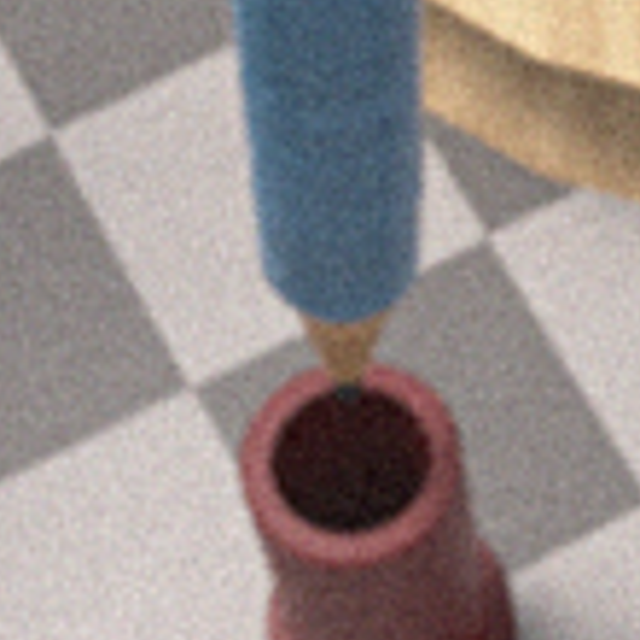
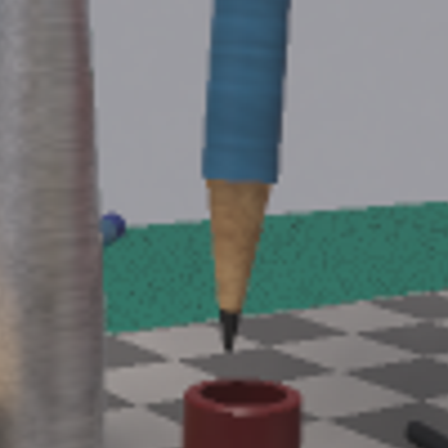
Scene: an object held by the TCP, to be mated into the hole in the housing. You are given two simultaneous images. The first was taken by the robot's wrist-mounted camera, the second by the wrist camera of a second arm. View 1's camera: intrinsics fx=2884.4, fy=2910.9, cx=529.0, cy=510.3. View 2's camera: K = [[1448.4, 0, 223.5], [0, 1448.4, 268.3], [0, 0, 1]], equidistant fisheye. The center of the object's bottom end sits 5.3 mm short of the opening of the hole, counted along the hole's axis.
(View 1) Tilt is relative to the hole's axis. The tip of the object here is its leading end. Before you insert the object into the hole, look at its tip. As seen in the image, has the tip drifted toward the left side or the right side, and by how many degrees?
The left side, 4 degrees
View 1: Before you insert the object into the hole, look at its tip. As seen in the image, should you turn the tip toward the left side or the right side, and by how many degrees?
The right side, 4 degrees
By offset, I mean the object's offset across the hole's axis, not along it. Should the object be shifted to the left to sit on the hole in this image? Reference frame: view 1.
Yes
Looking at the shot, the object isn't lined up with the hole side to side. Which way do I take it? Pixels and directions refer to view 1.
Left
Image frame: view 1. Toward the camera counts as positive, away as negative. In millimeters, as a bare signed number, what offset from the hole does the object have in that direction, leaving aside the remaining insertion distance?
-2.0
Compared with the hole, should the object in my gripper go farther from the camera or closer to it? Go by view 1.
It should go closer to the camera.
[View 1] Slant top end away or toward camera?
away
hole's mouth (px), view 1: (350, 459)
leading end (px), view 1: (347, 395)
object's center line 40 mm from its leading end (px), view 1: (332, 89)
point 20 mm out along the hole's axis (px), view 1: (315, 319)
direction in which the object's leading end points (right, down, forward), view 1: [-0.04, 0.36, 0.93]
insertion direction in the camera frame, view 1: [0.05, 0.40, 0.91]
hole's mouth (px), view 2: (243, 393)
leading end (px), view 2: (227, 351)
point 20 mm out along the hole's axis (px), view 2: (248, 236)
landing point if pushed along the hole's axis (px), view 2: (226, 392)
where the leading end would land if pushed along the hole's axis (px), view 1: (356, 430)
